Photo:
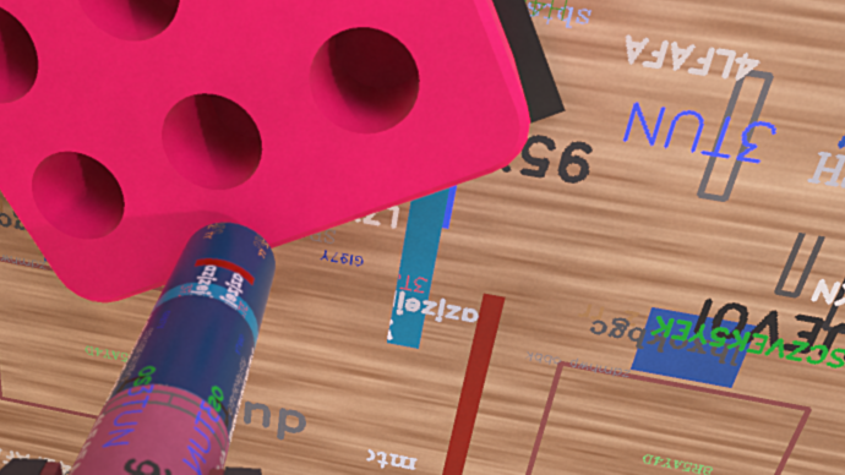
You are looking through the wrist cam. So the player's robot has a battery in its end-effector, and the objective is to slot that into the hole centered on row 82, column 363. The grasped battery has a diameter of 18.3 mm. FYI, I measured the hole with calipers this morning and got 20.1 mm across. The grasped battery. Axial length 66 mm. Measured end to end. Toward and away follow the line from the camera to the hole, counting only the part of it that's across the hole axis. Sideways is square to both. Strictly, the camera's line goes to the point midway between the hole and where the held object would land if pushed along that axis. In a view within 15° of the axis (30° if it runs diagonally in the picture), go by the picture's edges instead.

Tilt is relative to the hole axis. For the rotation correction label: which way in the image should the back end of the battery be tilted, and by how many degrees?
Left, 5°
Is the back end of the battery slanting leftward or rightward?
It slants rightward.
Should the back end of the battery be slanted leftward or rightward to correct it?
It should be slanted leftward.
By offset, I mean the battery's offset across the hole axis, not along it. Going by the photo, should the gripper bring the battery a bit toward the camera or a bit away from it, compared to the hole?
A bit toward the camera, 44.2 mm.
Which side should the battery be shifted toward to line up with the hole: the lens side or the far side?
the lens side
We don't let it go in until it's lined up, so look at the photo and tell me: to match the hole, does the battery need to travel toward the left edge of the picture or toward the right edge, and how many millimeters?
Toward the right edge, 6.5 mm
